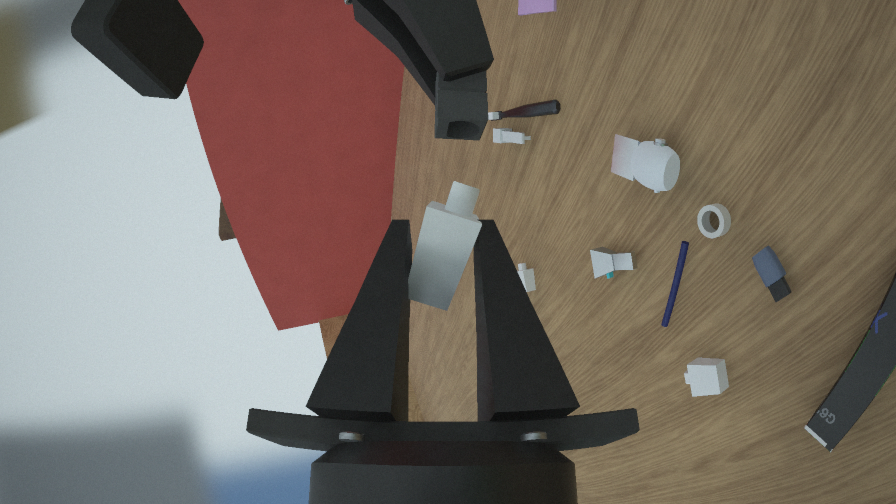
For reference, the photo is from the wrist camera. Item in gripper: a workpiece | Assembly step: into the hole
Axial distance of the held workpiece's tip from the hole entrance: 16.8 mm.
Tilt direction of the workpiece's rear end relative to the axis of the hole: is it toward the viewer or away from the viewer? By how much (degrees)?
away, 18 degrees
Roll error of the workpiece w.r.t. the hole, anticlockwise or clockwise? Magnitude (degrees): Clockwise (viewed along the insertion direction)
anticlockwise, 3 degrees
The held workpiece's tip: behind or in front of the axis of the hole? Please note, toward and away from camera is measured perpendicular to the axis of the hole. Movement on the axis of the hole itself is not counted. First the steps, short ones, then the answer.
Tip at [463, 183], hole at [460, 130]
Gap along the axis ≈ 16.8 mm
Pushed straight in, it lands at [463, 133]
Its miss has a component of 3.9 px away from the viewer
Scale that way ≈ 1.37 px/mm
Offset = 3.9 / 1.37 = 2.8 mm
So: behind
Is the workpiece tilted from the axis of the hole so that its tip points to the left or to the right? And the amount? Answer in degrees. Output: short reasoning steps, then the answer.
Tip at [463, 183]
30 mm back along its center line: [433, 275]
If it were straight, that would be at [463, 283]
The difference has a component of 30.9 px to the left
At about 3.32 px/mm, that's 30.9 / 3.32 = 9.3 mm
Its rear end leans asin(9.3 / 30) = 18° that way, so its tip points to the right
So: right, 18 degrees
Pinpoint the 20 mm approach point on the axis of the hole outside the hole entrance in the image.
[460, 191]
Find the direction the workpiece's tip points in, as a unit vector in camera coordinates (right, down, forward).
[0.30, -0.93, -0.19]
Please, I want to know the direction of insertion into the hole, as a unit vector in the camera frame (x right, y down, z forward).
[0.01, -0.99, 0.14]
